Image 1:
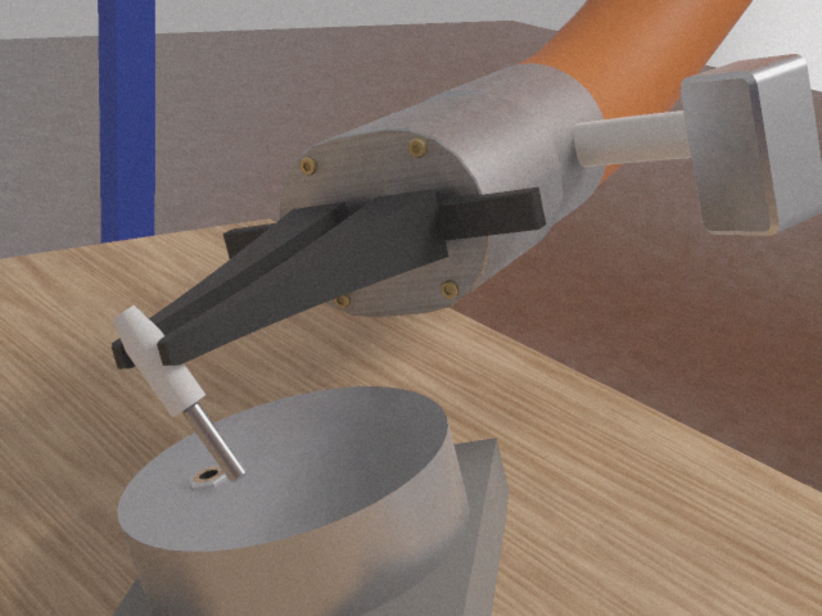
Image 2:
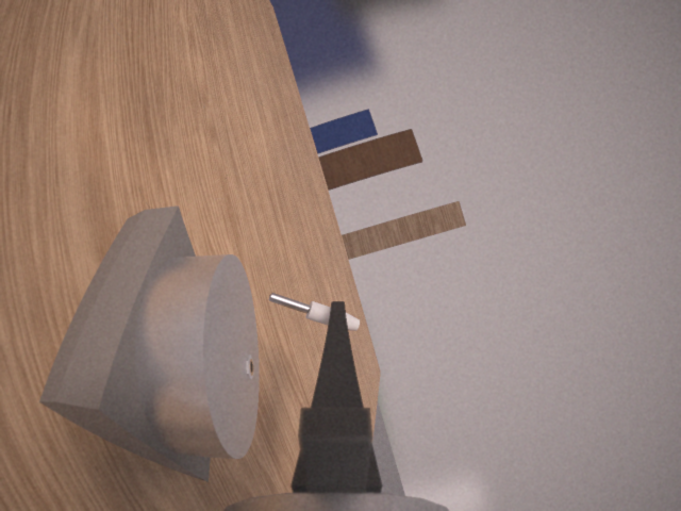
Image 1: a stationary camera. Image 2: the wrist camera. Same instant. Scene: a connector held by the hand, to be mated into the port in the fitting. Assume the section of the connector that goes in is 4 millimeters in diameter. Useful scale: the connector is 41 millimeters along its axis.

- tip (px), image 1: [240, 478]
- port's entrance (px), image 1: [208, 474]
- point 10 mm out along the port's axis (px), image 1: [196, 435]
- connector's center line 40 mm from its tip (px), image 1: [125, 316]
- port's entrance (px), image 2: [251, 367]
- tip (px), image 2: [269, 296]
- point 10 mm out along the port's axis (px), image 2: [274, 366]
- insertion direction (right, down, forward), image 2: [-1.00, 0.05, -0.05]
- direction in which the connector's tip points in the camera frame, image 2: [-0.92, -0.34, -0.21]
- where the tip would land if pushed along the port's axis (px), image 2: [248, 297]
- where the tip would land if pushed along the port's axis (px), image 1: [252, 518]
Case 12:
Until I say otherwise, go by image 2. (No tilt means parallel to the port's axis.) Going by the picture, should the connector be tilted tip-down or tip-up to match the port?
tip-down
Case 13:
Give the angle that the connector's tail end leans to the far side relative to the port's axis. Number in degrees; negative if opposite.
15
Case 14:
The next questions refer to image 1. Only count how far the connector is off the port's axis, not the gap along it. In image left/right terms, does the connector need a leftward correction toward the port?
Yes
